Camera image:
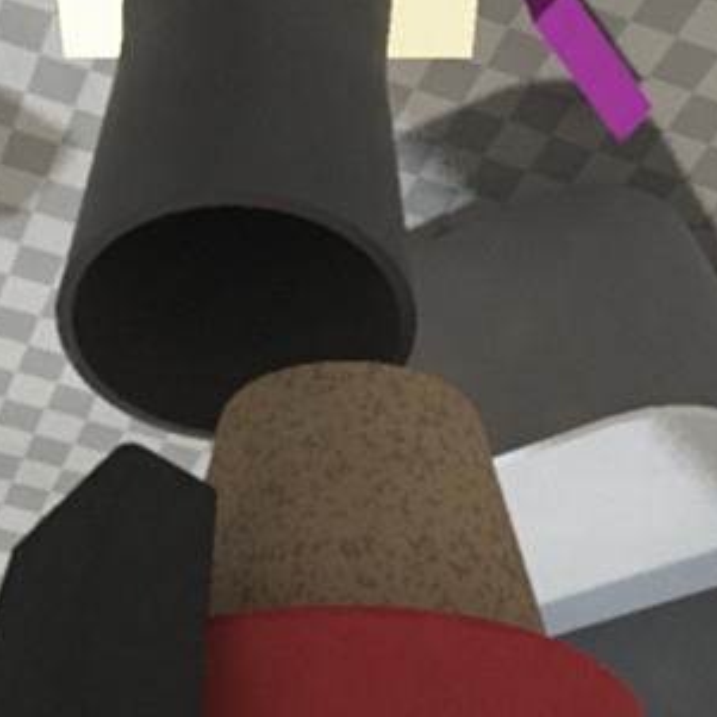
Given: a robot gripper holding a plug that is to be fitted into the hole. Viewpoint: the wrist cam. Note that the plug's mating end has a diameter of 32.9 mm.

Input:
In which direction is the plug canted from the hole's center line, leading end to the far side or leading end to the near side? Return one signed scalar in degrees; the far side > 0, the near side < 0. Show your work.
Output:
Leading end at [349, 431]
20 mm back along its center line: [355, 676]
If it were straight, that would be at [361, 661]
The difference has a component of 18.8 px to the far side
At about 6.45 px/mm, that's 18.8 / 6.45 = 2.9 mm
Its back end leans asin(2.9 / 20) = 8° that way, so its leading end points to the near side
=> -8
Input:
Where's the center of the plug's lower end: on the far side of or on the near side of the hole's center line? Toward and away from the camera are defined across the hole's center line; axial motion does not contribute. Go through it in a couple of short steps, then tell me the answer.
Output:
Leading end at [349, 431], hole at [235, 327]
Gap along the axis ≈ 4.7 mm
Pushed straight in, it lands at [347, 389]
Its miss has a component of 60.2 px to the far side
Scale that way ≈ 6.53 px/mm
Offset = 60.2 / 6.53 = 9.2 mm
=> Far side
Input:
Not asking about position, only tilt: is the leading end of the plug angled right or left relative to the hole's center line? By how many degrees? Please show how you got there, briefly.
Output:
Leading end at [349, 431]
20 mm back along its center line: [355, 676]
If it were straight, that would be at [361, 661]
The difference has a component of 4.3 px left
At about 11.87 px/mm, that's 4.3 / 11.87 = 0.4 mm
Its back end leans asin(0.4 / 20) = 1° that way, so its leading end points right
=> 1 degree right
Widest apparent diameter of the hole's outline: 329 px
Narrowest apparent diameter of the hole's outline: 227 px
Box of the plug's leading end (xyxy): [220, 361, 481, 492]
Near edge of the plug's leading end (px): [354, 361]
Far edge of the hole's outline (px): [239, 434]
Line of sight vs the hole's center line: 51 degrees
